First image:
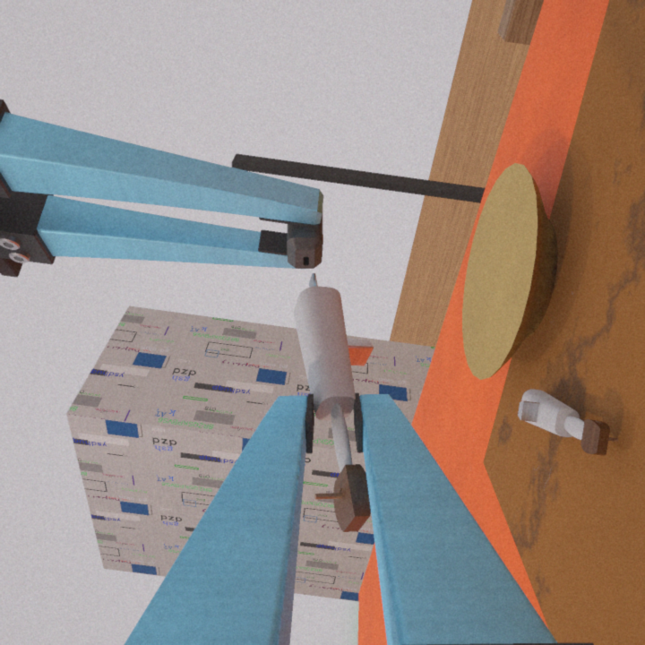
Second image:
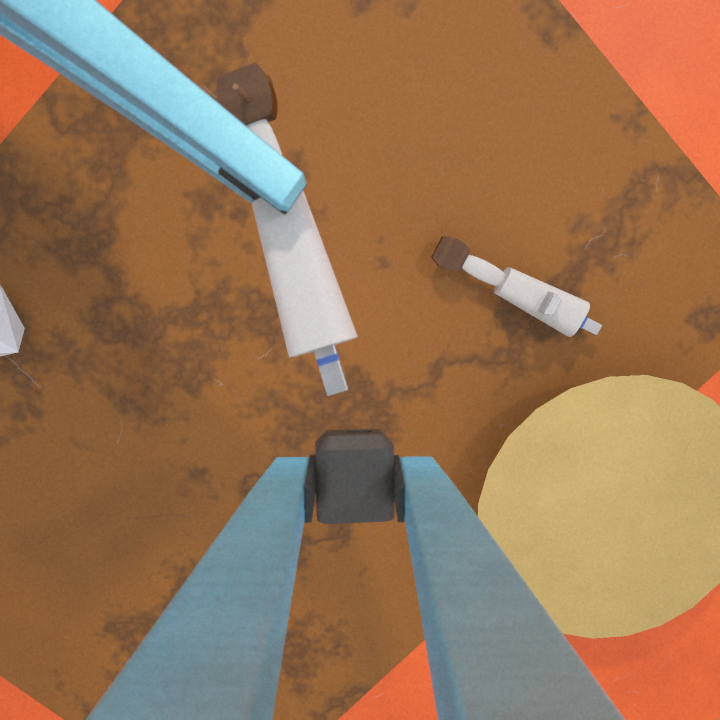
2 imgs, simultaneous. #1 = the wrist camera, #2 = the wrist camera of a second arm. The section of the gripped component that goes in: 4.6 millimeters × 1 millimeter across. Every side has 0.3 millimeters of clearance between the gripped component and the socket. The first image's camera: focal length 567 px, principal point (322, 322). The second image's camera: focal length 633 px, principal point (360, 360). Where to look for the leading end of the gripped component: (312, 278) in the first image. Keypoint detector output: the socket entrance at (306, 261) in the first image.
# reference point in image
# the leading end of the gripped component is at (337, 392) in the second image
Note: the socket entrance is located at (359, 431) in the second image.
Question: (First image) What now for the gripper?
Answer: Swing the gripped component's rear end 7° to the left and 16° further from the camera, pivoting on its tip. Roll it 14° anticlockwise, as seen from its rear end. Shift the gripped component 1.6 mm to the left and 4.0 mm further from the camera. Then slide it straight in.
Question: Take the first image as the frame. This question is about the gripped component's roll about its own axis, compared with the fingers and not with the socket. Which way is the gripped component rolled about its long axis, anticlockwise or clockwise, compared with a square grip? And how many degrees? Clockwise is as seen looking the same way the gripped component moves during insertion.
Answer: 16° clockwise
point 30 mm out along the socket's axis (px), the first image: (306, 362)
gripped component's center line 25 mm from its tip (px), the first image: (325, 353)
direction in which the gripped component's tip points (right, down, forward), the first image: [-0.14, -0.76, 0.63]
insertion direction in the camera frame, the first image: [-0.01, -0.92, 0.40]
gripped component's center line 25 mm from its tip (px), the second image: (301, 272)
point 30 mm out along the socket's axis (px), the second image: (357, 279)
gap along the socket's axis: 7.6 mm
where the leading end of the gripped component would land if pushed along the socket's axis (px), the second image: (338, 430)
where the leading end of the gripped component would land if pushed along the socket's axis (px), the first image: (312, 253)
